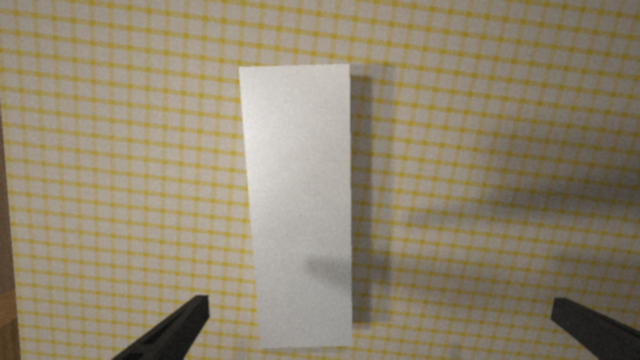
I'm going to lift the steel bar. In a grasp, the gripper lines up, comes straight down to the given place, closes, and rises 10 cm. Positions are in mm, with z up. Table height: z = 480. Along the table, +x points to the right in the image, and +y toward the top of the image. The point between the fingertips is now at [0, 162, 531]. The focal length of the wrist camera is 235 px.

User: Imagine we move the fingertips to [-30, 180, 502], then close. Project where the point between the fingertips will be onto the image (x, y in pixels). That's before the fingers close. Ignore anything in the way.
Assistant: [292, 220]

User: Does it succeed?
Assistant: No.
